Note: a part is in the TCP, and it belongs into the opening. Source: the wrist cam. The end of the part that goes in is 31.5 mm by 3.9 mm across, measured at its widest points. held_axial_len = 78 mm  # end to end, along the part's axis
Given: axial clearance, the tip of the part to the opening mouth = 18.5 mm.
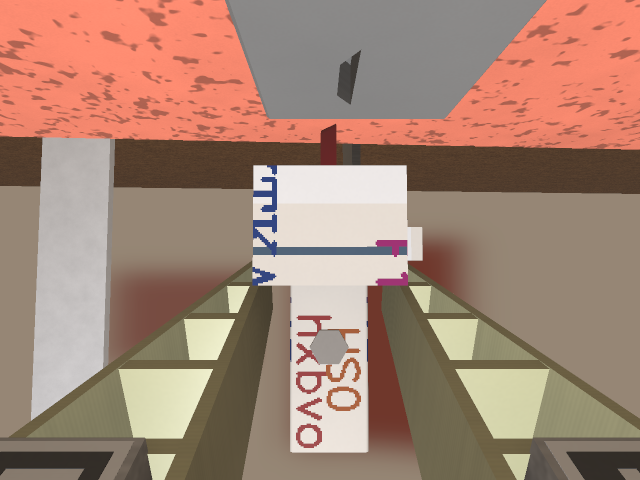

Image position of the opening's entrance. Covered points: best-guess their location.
[346, 81]
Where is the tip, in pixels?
[327, 141]
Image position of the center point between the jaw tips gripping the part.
[327, 282]
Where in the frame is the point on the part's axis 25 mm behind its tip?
[327, 229]
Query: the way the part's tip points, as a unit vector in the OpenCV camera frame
[0.00, -1.00, 0.05]
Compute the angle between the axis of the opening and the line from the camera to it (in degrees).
65°
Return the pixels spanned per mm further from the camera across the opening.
1.6
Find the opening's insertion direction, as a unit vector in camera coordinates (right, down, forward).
[0.00, -1.00, 0.06]
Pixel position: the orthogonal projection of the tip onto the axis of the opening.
[347, 143]
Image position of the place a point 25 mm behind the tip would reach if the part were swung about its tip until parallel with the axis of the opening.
[327, 229]
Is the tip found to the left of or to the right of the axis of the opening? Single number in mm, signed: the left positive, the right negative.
5.6
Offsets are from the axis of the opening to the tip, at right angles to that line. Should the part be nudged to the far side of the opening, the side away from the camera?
Yes
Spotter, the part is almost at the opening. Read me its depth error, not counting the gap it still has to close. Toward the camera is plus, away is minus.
+2.6 mm
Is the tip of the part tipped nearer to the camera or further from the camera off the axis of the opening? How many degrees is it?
nearer, 1°
